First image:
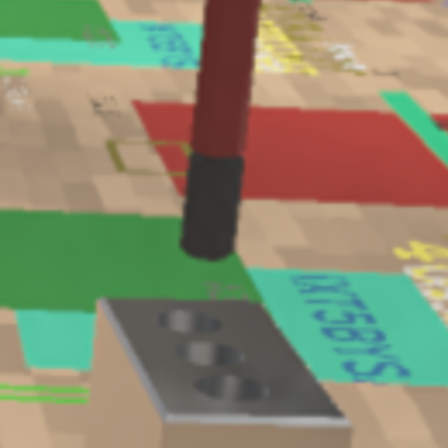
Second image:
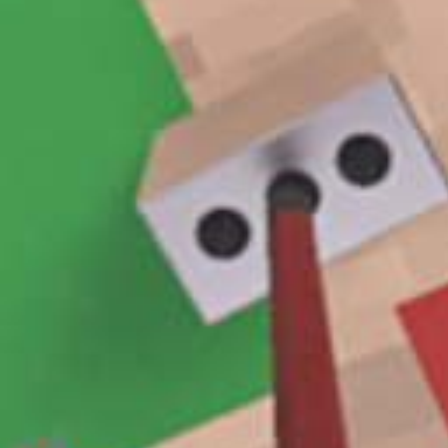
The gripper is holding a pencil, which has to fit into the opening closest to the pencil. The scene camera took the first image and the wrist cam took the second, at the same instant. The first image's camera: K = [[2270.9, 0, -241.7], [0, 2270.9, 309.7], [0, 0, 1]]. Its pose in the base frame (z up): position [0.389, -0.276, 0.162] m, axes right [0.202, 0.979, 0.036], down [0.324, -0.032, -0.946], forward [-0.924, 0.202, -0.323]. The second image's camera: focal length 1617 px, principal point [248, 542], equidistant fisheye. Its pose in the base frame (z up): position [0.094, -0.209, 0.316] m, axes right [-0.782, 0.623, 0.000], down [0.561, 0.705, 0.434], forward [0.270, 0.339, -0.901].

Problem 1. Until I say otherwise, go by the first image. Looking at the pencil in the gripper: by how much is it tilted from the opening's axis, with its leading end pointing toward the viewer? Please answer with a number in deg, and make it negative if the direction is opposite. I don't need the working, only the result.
0
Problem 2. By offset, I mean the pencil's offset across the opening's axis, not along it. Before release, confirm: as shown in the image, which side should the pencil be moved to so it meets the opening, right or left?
Right
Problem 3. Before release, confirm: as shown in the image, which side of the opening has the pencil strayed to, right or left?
Left
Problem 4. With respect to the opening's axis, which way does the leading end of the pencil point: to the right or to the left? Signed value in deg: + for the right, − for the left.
0
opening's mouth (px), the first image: [209, 353]
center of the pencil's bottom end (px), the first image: [206, 255]
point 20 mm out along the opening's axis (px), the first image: [224, 208]
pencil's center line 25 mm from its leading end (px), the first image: [226, 66]
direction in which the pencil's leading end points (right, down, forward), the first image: [-0.04, 0.95, 0.32]
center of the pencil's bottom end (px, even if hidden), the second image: [288, 208]
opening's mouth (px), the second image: [293, 197]
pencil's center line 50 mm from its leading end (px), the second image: [297, 305]
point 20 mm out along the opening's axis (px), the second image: [296, 228]
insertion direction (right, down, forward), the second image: [0.00, -0.43, 0.90]
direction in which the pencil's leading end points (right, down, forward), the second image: [0.00, -0.43, 0.90]
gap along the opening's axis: 13.7 mm
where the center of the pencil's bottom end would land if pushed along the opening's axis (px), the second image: [286, 188]
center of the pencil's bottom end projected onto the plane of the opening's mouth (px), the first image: [196, 354]
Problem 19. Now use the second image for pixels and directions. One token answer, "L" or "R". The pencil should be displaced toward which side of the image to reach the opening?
R
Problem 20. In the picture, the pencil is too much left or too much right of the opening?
Too much left
